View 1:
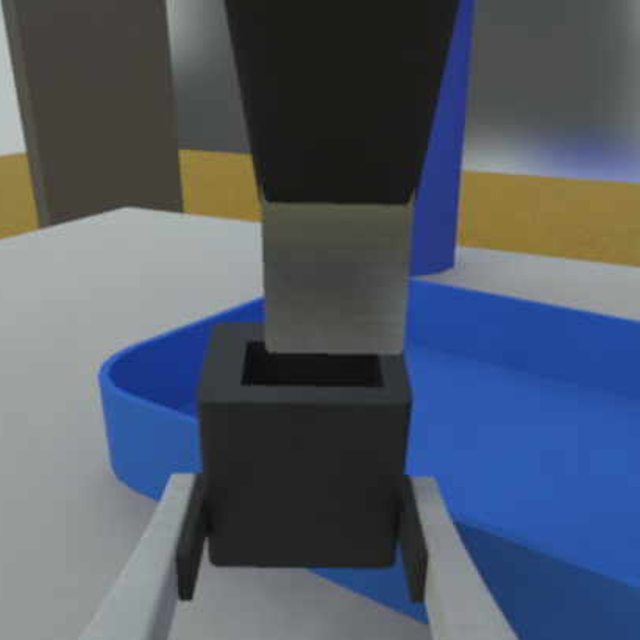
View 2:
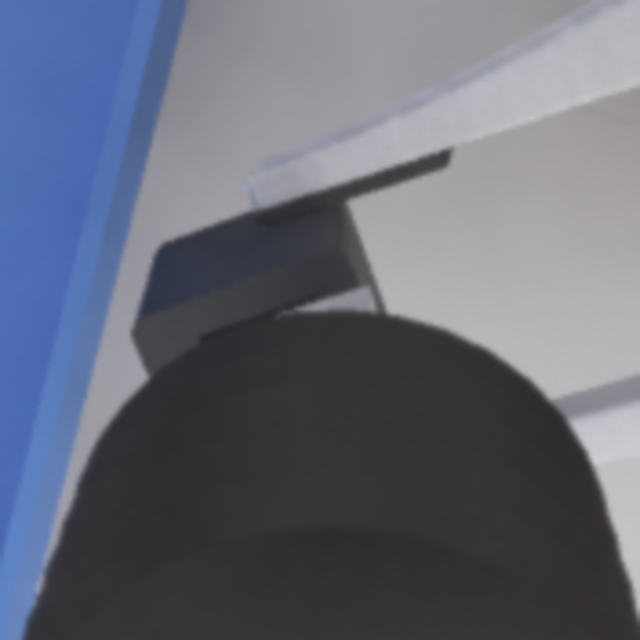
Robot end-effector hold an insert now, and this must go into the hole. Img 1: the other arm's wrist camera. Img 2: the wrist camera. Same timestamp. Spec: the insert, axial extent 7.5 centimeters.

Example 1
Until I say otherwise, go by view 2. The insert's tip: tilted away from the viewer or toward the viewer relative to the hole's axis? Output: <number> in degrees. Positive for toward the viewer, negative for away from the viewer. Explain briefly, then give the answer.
If it were straight, the insert would be seen about 19° from end-on
It's seen about 20° from end-on
Its rear end leans 20 - 19 = 1° away from the viewer, so its tip points toward the viewer
Answer: +1
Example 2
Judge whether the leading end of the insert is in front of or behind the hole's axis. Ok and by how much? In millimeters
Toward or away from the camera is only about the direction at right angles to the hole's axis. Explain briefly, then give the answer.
View 2: tip at [345, 380], hole at [292, 401]
View 1: tip at [334, 336], hole at [312, 363]
Let g be the gap along the axis, d the offset away from view 2's camera, and s the offset to the right in view 2
s ≈ 5.2 mm
In view 2 it looks -2.1 mm out along the axis: 0.33 g + 0.94 d - 0.04 s = -2.1
In view 1 it looks 3.6 mm out along the axis: 0.87 g + 0.16 d - 0.47 s = 3.6
Solving: g = 7.8 mm, d = -4.8 mm
Answer: 4.8 mm in front
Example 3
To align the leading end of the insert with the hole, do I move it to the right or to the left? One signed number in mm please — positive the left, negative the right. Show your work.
Tip at [345, 380], hole at [292, 401]
Gap along the axis ≈ 7.7 mm
Pushed straight in, it lands at [343, 356]
Its miss has a component of 52.0 px to the right
Scale that way ≈ 9.92 px/mm
Offset = 52.0 / 9.92 = 5.2 mm
Answer: +5.2
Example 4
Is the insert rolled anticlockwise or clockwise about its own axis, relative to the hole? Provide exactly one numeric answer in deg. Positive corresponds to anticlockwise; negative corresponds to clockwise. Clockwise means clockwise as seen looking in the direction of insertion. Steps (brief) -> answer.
Across its tip, its midline runs from [297, 396] to [393, 365]
Matched to the hole, that would run from [297, 397] to [393, 364]
So it's rolled about 1° clockwise
Answer: -1
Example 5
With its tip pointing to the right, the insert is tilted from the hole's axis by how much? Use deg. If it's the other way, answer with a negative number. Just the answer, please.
+2
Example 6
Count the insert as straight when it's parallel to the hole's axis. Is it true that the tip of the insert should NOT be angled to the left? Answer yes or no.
no
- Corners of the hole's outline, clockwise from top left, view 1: [246, 341], [377, 343], [384, 387], [240, 385]
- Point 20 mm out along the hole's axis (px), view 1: [315, 226]
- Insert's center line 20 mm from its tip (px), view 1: [337, 178]
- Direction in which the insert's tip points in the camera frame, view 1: [-0.01, 0.85, 0.52]
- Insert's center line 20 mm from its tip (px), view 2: [343, 460]
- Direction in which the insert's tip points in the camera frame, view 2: [-0.01, -0.42, 0.91]
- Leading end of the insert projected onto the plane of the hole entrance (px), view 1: [332, 387]
